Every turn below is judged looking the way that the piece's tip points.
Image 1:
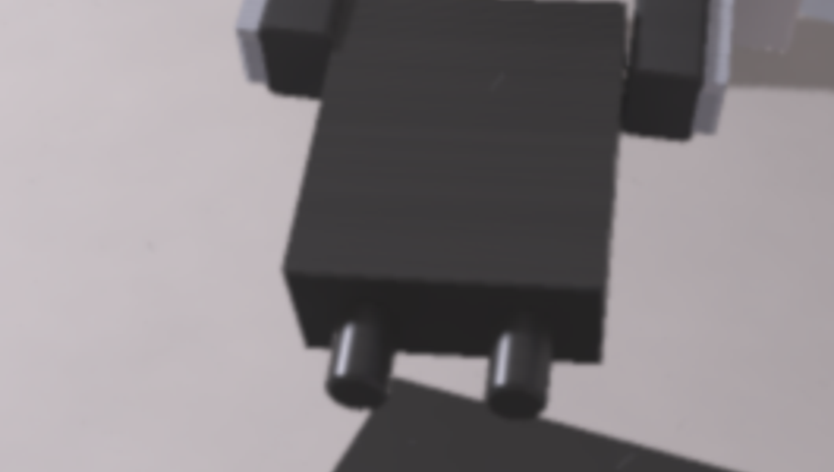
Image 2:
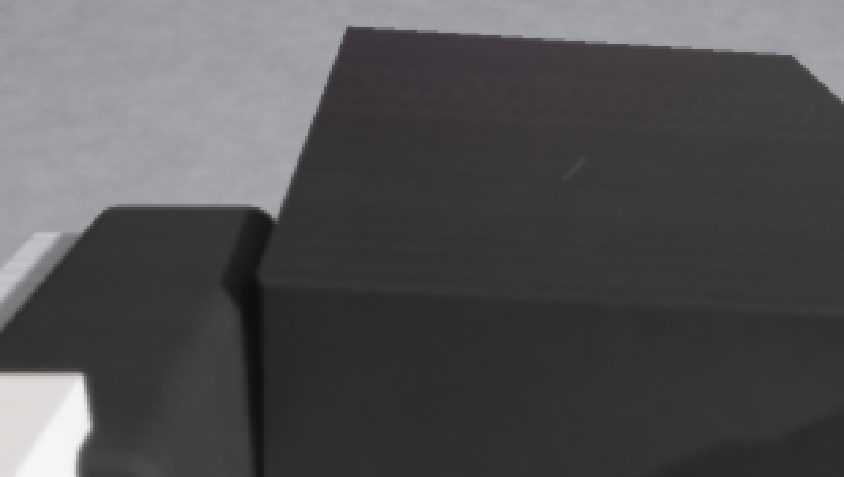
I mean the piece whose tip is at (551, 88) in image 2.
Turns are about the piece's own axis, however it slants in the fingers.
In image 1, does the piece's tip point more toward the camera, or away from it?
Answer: Toward
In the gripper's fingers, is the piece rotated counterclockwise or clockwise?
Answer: Clockwise
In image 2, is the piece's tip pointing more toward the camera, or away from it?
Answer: Away
